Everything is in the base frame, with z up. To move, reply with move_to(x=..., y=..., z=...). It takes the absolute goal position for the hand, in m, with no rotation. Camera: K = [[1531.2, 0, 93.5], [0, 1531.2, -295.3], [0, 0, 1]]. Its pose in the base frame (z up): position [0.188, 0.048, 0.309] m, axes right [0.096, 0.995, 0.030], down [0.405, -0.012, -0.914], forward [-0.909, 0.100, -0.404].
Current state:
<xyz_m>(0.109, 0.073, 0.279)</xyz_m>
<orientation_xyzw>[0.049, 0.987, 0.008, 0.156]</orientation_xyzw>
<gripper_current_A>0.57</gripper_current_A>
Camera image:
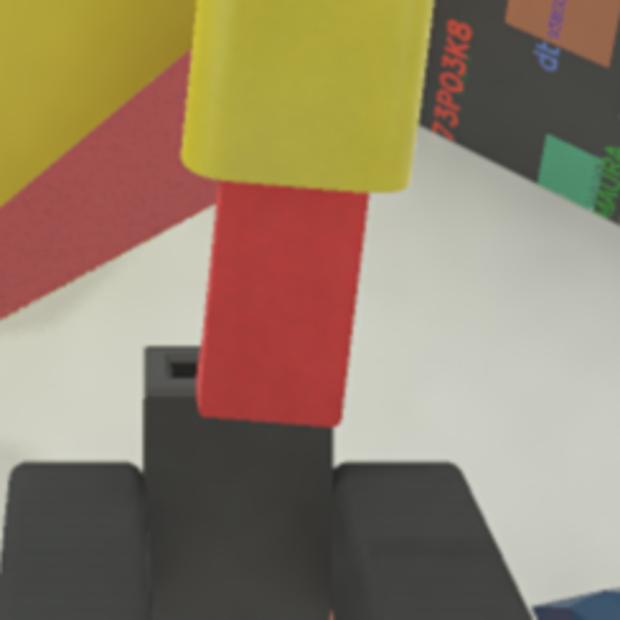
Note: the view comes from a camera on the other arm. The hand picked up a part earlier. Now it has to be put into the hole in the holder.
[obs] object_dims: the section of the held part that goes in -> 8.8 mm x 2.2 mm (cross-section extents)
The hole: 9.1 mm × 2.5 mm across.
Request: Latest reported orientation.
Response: [0.049, 0.987, 0.008, 0.156]
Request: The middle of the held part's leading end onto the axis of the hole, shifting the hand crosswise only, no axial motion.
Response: move_to(x=0.097, y=0.073, z=0.275)
